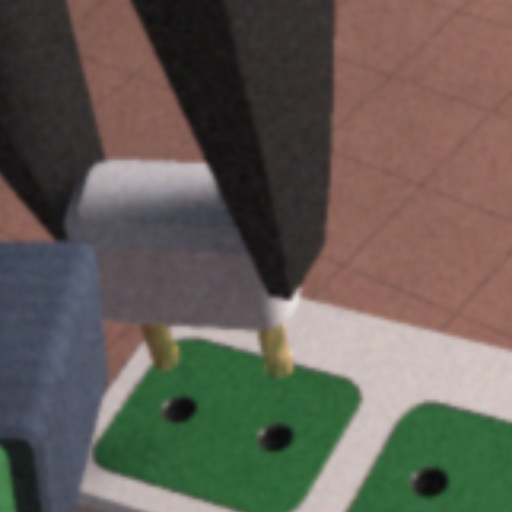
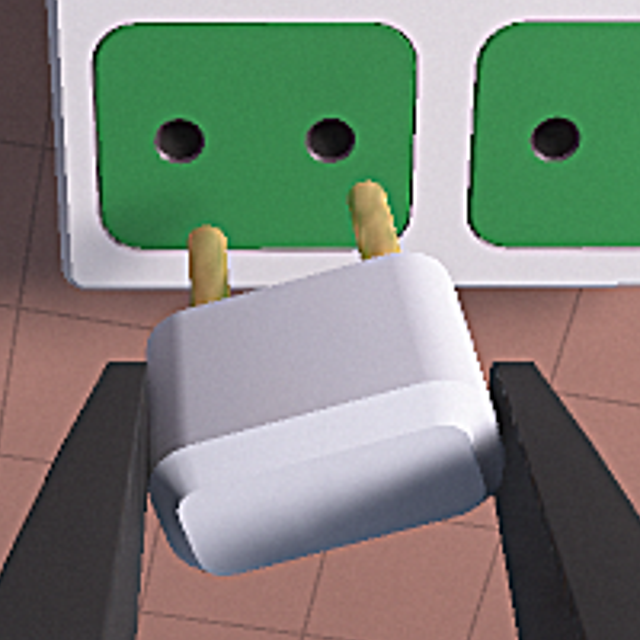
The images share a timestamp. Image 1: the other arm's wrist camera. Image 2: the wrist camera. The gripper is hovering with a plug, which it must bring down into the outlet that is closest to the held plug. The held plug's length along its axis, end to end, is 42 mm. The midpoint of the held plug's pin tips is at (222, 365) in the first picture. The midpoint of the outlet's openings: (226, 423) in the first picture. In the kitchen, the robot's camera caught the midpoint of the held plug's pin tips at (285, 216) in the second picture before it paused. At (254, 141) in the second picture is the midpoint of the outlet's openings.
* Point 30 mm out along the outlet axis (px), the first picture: (191, 298)
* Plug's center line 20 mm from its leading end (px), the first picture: (200, 288)
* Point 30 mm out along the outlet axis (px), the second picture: (257, 273)
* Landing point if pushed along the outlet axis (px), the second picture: (281, 147)
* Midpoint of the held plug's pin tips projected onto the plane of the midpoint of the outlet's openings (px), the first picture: (241, 432)
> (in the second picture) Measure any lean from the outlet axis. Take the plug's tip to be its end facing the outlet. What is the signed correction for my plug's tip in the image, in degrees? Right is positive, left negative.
4°
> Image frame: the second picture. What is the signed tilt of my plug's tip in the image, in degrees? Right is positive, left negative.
-4°
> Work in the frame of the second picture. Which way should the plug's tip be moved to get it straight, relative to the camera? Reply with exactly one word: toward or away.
away
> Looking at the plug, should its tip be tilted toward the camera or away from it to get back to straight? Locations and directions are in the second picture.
away
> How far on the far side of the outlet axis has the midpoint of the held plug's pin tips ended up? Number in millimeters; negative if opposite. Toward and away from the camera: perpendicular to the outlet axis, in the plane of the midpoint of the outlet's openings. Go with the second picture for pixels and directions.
1.1
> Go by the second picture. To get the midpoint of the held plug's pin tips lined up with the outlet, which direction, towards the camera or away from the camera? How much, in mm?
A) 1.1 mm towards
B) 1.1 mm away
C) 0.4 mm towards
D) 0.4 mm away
A
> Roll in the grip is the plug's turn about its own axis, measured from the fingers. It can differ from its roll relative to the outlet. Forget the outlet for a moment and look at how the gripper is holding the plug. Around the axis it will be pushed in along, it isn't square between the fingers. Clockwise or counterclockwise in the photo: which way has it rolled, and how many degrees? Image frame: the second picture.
counterclockwise, 16 degrees
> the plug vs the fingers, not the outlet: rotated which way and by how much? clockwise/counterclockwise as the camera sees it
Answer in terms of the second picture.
counterclockwise, 16°
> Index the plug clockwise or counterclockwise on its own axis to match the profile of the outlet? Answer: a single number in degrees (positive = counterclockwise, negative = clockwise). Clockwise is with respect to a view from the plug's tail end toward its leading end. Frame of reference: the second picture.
-16
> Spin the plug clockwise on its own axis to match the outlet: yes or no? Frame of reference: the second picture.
Yes
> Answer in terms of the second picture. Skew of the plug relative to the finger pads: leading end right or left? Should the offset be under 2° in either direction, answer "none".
Left
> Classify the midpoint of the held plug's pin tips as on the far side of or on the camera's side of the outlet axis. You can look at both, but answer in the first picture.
Camera's side
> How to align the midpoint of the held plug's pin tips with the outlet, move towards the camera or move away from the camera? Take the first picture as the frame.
Away
